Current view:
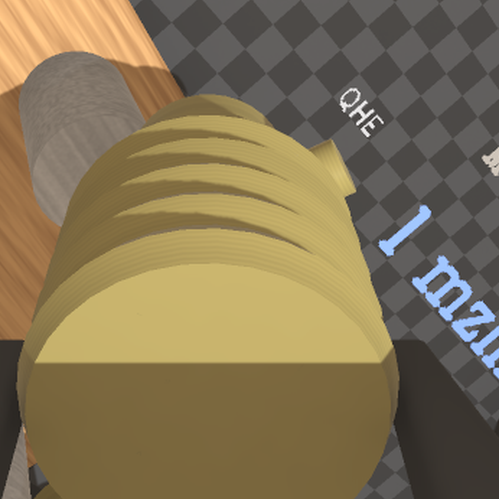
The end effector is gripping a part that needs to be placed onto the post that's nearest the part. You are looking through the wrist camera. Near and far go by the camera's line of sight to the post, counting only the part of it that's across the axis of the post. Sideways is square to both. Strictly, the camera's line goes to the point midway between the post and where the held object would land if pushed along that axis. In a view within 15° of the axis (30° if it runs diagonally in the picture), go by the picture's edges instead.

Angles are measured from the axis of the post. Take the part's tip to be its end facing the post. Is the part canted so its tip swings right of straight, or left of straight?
Right

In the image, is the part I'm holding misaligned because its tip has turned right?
Yes

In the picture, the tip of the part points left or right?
right

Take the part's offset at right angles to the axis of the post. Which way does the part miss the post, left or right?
right

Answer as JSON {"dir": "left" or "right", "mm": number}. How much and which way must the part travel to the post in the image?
{"dir": "left", "mm": 19}

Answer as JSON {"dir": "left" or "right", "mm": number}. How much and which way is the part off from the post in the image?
{"dir": "right", "mm": 19}

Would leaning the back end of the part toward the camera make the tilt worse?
Yes
